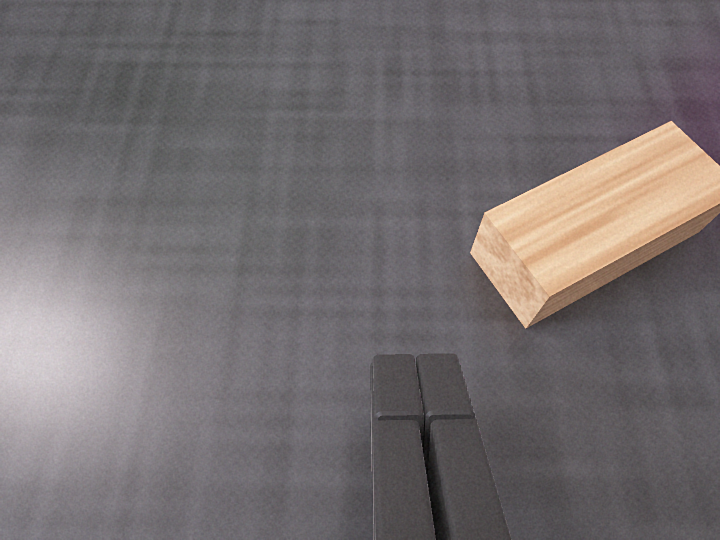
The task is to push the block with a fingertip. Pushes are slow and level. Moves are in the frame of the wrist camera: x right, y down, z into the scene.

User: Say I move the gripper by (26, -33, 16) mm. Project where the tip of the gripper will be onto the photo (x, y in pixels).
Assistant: (518, 243)

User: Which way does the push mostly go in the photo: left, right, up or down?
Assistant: up

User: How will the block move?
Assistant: It slides, and turns clockwise by about 10° (seen from above).
